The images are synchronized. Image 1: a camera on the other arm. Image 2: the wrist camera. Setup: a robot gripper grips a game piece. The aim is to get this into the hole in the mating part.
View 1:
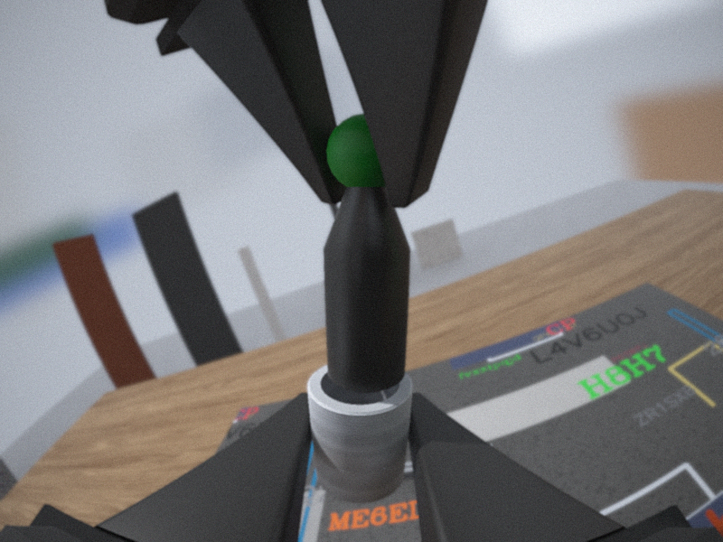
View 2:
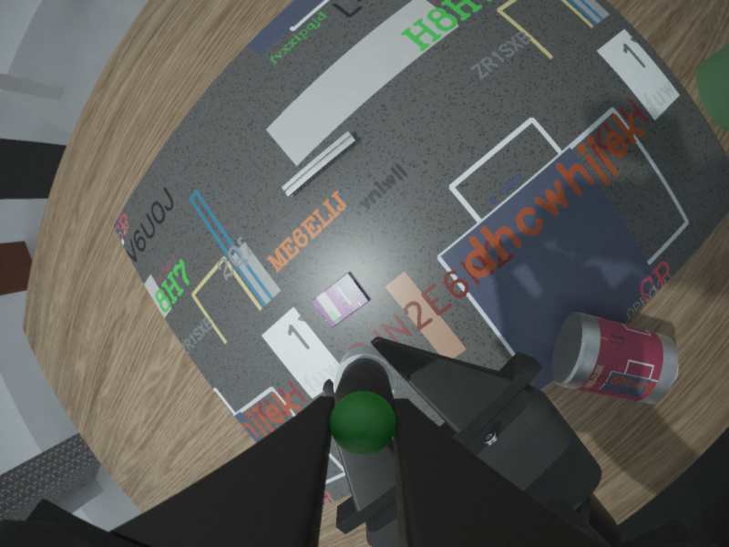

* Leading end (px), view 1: (366, 372)
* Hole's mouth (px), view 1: (360, 381)
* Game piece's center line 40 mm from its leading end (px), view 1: (367, 143)
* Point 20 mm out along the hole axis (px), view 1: (359, 276)
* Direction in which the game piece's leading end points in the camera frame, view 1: [0.00, 0.97, 0.24]
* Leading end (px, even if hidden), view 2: (364, 380)
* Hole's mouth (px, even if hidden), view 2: (364, 384)
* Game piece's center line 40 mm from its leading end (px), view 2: (362, 425)
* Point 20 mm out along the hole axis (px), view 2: (363, 403)
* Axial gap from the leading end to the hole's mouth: 1.2 mm
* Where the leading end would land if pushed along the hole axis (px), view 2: (364, 379)
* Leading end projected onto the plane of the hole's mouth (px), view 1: (366, 378)

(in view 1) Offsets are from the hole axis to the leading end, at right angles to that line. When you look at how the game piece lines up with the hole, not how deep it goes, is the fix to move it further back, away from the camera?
No
